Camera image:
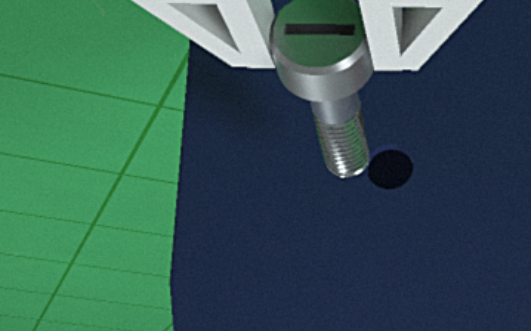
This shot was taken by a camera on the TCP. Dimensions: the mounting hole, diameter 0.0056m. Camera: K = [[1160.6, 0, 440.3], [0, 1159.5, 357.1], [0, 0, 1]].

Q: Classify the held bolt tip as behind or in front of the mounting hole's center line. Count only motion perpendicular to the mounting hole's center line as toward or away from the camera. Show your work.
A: Tip at [347, 158], mounting hole at [389, 166]
Gap along the axis ≈ 10.3 mm
Pushed straight in, it lands at [357, 190]
Its miss has a component of 15.0 px toward the viewer
Scale that way ≈ 8.05 px/mm
Offset = 15.0 / 8.05 = 1.9 mm
=> in front

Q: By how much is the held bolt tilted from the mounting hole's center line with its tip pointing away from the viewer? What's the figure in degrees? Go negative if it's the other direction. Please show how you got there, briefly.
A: Tip at [347, 158]
20 mm back along its center line: [321, 40]
If it were straight, that would be at [322, 79]
The difference has a component of 40.3 px away from the viewer
At about 10.03 px/mm, that's 40.3 / 10.03 = 4.0 mm
Its rear end leans asin(4.0 / 20) = 12° that way, so its tip points toward the viewer
=> -12
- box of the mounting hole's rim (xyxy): [366, 144, 413, 189]
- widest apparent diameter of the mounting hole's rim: 48 px
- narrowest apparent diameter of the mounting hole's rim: 45 px
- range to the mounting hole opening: 13.9 cm
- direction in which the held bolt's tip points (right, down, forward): [0.04, 0.39, 0.92]
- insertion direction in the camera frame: [0.03, 0.19, 0.98]
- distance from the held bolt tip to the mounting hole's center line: 4.8 mm
